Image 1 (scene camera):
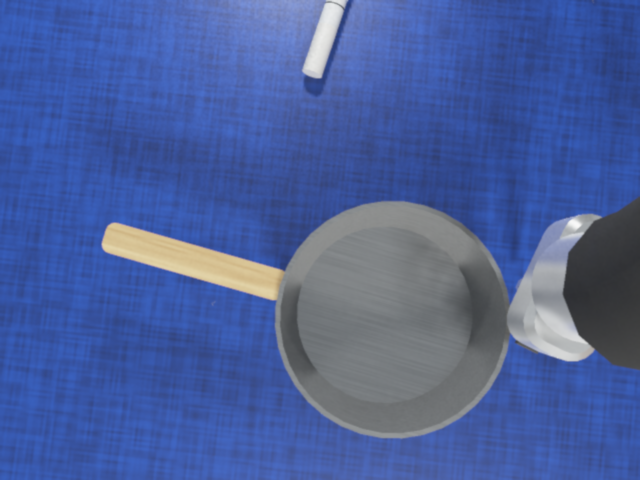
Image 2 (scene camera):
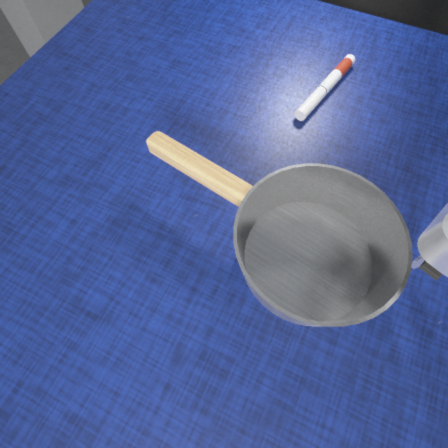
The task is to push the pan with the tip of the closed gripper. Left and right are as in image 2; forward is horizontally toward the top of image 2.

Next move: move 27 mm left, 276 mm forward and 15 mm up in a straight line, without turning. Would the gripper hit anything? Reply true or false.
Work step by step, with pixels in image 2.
Path of the gripper's tip: (412, 265) to (348, 69)
Height above the table: 15 mm to 30 mm
Nothing is in the way.
Answer: false
